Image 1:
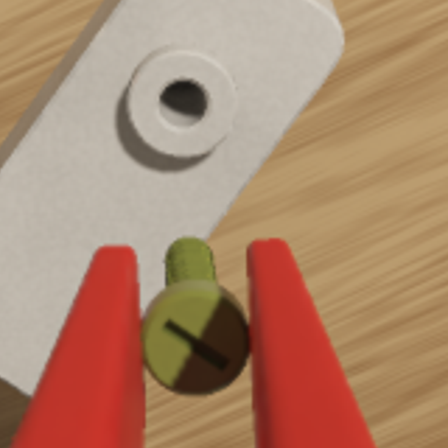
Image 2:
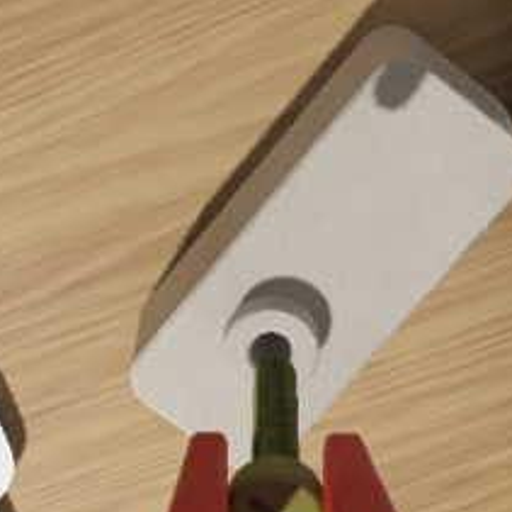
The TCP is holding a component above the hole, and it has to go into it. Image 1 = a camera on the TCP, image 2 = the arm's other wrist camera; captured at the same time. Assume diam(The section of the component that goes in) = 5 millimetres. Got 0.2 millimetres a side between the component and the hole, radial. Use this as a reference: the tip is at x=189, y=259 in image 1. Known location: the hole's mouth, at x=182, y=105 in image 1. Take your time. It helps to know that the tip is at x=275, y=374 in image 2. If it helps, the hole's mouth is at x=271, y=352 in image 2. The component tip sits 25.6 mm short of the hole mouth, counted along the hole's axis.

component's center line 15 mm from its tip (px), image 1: x=192, y=302
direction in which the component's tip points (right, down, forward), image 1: [-0.02, -0.15, 0.99]
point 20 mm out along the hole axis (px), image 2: x=274, y=423
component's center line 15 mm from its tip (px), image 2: x=275, y=447
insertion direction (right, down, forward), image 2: [0.02, -0.30, 0.96]
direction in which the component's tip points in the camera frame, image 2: [0.04, -0.37, 0.93]
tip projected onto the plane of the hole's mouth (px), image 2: x=270, y=288
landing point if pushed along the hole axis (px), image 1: x=187, y=180
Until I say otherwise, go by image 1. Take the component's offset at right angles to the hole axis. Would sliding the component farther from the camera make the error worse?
Yes
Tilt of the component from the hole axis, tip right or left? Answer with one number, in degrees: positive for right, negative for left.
-1
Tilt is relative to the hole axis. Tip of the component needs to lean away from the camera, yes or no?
No
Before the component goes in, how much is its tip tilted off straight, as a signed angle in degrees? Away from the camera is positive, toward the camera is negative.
+5°
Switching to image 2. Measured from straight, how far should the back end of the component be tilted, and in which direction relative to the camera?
5°, toward the camera
